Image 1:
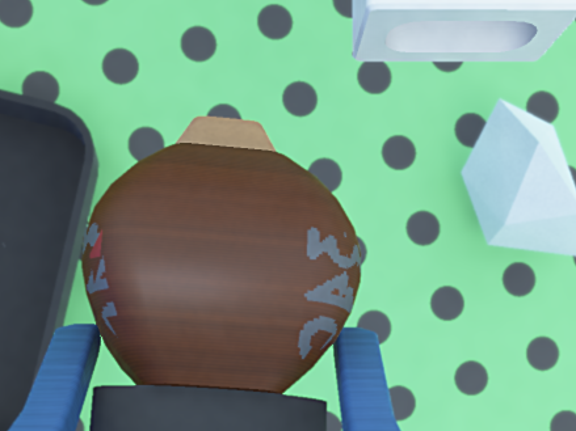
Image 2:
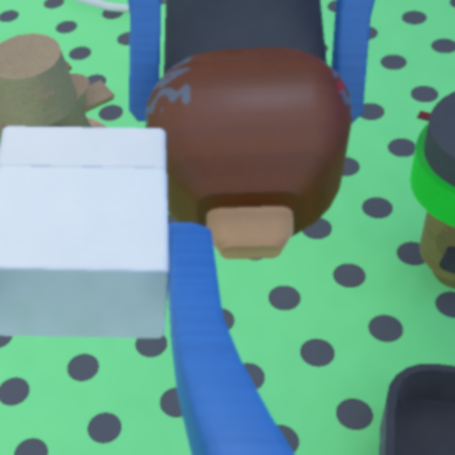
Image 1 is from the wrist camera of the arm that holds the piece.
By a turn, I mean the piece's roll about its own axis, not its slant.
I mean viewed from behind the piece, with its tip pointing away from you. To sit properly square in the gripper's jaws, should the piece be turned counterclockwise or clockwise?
counterclockwise
